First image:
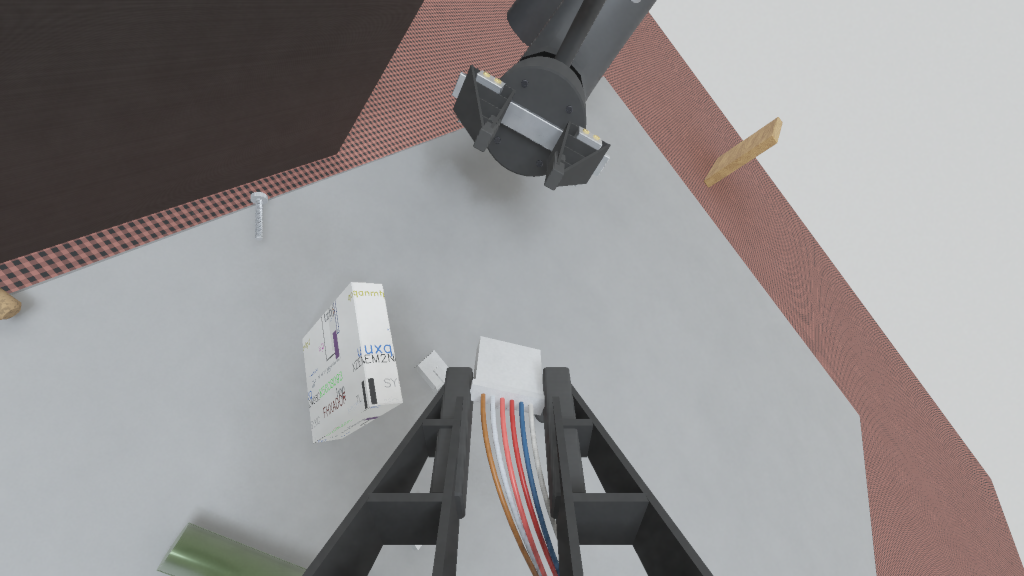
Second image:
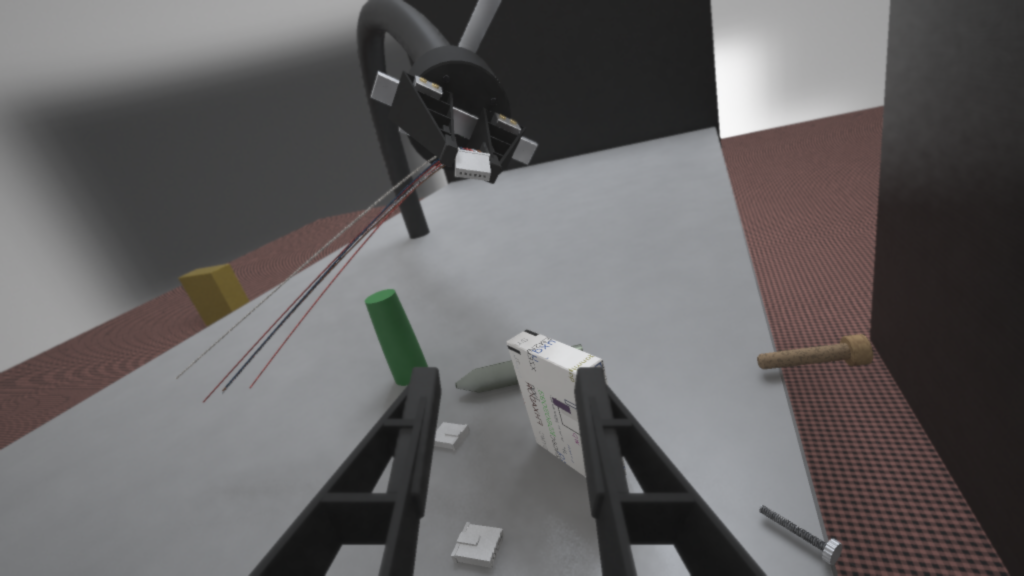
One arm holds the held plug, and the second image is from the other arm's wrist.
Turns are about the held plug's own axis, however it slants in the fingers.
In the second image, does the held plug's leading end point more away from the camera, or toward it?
toward
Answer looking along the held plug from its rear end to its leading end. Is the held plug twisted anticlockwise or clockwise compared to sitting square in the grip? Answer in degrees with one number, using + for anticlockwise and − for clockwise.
-15
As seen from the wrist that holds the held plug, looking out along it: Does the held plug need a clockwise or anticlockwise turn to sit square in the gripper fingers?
anticlockwise
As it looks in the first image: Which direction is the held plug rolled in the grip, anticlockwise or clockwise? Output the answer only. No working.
clockwise
